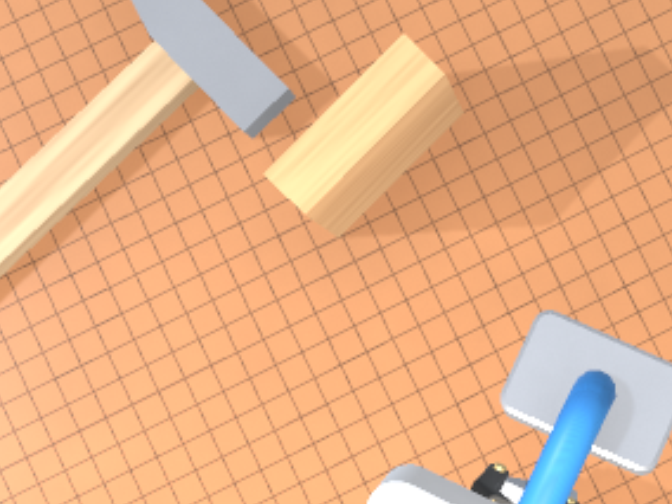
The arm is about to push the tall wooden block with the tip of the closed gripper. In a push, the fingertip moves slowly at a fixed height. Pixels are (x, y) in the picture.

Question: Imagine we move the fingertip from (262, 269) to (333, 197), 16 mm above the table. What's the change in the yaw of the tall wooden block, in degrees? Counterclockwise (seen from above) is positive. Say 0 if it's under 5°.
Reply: 0
